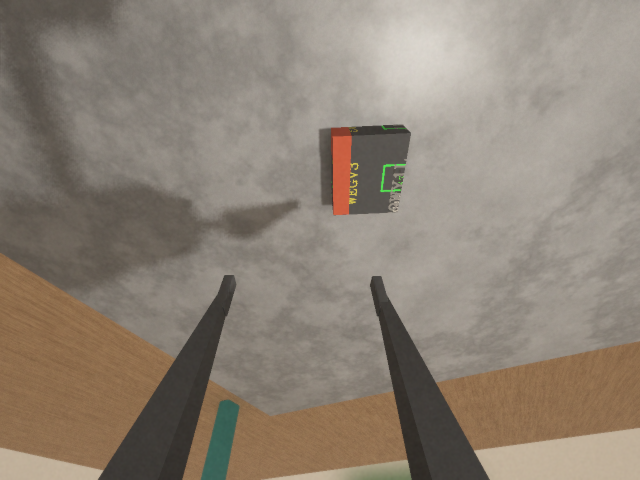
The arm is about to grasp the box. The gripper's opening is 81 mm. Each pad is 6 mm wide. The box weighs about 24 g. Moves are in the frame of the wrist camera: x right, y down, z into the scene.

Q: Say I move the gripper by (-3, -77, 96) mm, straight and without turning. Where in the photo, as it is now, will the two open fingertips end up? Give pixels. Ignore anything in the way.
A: (264, 184) and (348, 186)

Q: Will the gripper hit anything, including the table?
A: Yes
